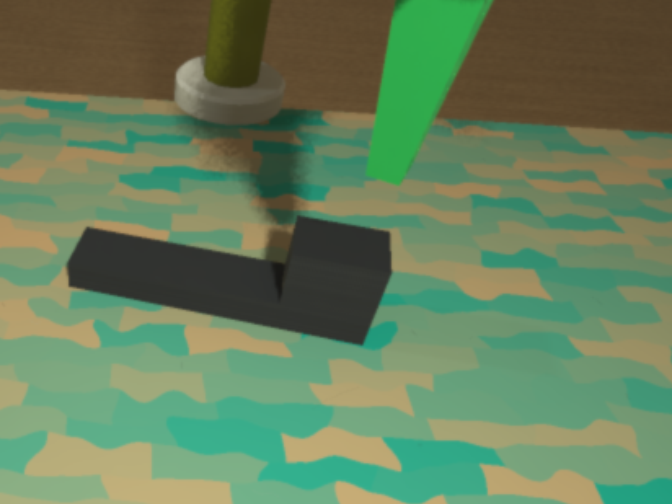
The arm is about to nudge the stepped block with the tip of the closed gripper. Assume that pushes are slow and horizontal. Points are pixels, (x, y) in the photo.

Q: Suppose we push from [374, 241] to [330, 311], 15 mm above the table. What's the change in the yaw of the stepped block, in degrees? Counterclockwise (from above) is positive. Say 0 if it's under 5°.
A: -26
